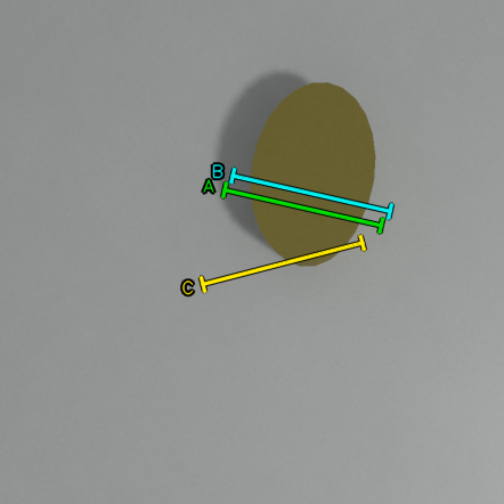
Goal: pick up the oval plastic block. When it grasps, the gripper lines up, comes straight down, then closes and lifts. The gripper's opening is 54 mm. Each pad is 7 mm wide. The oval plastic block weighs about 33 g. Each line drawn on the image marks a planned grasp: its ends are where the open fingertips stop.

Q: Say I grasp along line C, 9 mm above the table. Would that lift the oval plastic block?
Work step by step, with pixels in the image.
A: Open fingertips: (202, 284) and (362, 242)
Way in: clear.
The fingers overlap it by 12 mm from their tips.
They only catch its edge, so the first finger pushes it aside.
Answer: No.
